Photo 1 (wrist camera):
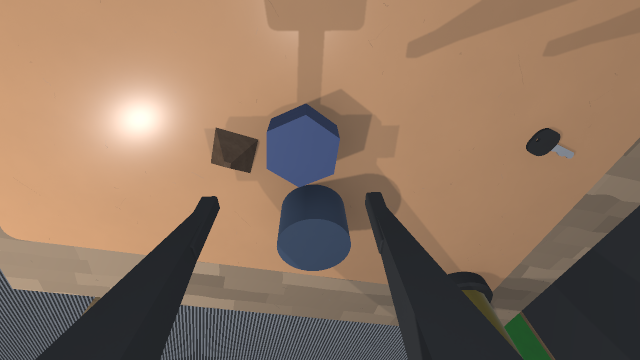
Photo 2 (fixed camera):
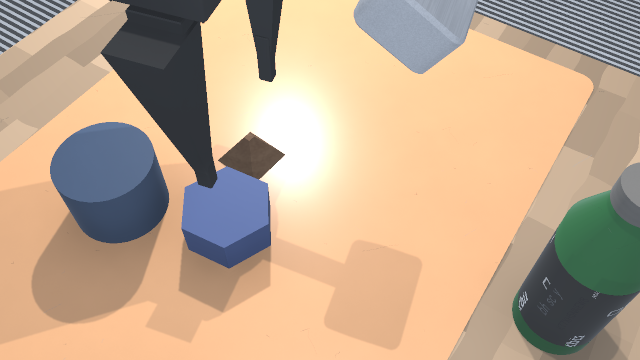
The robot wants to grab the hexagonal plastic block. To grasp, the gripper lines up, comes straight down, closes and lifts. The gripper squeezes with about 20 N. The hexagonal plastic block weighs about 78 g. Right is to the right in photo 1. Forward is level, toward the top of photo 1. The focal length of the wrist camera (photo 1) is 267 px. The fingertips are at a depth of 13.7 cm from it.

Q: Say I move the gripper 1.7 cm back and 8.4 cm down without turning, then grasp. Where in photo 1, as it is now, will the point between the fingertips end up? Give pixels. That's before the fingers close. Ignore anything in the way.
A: (298, 154)

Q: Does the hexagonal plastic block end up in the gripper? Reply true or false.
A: false

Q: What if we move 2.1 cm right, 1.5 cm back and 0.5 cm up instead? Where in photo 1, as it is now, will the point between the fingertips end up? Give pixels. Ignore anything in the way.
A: (333, 228)

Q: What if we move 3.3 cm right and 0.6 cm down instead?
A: (355, 192)

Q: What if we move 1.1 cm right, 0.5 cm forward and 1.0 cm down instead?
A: (312, 180)

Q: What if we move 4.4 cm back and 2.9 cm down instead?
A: (298, 225)
